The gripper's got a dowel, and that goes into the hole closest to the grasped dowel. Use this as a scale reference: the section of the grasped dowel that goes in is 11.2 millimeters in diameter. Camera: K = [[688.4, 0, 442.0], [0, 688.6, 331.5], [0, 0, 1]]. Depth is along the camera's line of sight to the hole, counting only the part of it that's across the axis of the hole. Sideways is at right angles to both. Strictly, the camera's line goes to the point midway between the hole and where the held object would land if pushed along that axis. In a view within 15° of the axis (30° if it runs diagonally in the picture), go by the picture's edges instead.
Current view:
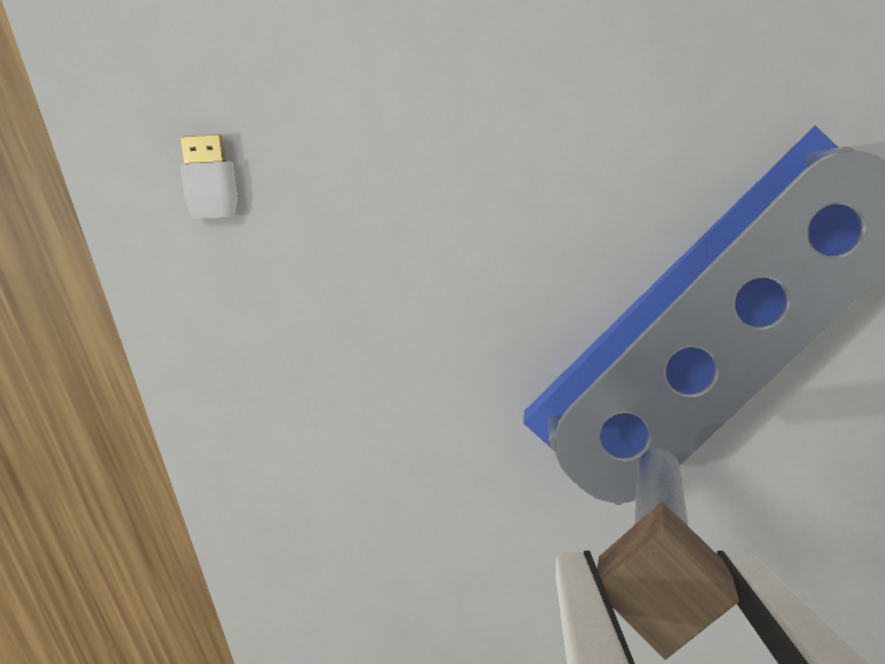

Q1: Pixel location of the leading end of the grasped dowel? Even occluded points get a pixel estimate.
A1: x=658, y=467

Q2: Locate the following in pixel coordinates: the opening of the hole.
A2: x=624, y=436

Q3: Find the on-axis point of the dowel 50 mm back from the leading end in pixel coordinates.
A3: x=661, y=540

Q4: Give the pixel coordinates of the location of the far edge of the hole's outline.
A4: x=635, y=456

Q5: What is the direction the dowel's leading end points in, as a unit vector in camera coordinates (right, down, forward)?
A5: [0.29, -0.11, 0.95]

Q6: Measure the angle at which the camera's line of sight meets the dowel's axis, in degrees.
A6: 17°

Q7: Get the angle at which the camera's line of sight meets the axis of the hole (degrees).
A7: 21°

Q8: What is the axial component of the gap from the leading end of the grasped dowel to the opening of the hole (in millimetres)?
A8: 18.3 mm

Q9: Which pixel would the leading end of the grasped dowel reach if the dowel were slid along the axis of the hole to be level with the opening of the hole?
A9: x=645, y=444

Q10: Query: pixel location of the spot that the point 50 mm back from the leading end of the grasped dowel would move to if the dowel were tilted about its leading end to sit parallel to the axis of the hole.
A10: x=709, y=559

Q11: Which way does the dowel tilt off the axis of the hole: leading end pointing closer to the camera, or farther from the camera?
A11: farther

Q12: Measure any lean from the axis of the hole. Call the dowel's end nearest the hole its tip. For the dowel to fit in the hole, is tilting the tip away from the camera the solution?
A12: No

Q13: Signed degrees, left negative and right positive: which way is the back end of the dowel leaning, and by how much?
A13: -8°

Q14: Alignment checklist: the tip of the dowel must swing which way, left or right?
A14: left

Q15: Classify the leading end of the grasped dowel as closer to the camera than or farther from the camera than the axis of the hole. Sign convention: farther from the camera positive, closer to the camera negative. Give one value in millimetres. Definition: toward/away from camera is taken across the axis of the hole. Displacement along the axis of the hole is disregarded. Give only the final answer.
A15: 5.1

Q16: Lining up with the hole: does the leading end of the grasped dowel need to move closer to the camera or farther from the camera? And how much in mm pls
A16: closer, 5.1 mm

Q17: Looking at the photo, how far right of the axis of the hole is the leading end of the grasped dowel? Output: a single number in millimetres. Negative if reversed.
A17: 4.5

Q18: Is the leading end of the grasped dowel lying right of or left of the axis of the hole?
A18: right
